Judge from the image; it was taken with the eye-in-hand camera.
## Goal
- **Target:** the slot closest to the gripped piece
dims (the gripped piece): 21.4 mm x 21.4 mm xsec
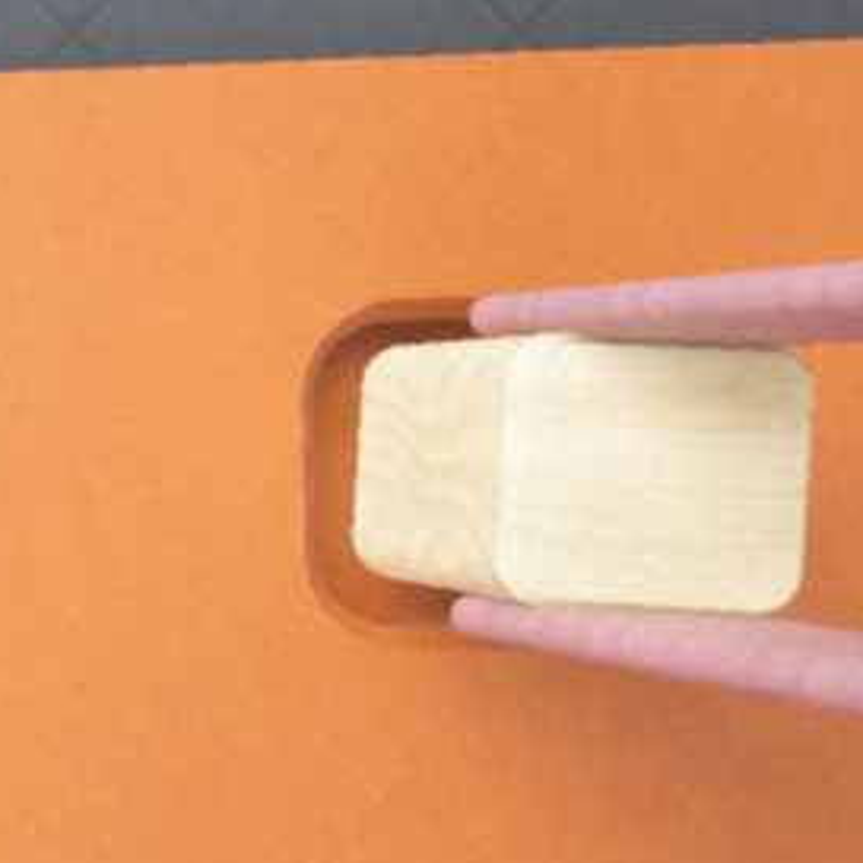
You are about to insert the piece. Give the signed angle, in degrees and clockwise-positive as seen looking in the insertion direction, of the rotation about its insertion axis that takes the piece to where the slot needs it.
-4.6°
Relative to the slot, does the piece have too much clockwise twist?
Yes.
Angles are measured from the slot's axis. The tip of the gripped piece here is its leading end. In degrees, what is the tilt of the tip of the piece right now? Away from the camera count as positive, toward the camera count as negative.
+4.8°
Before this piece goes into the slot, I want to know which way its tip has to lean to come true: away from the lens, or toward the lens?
Toward the lens
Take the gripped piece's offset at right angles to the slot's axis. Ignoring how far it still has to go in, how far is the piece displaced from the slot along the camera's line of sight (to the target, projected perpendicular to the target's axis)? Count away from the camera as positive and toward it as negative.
-2 mm
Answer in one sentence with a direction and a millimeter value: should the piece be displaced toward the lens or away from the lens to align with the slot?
It should be displaced 2 mm away from the lens.
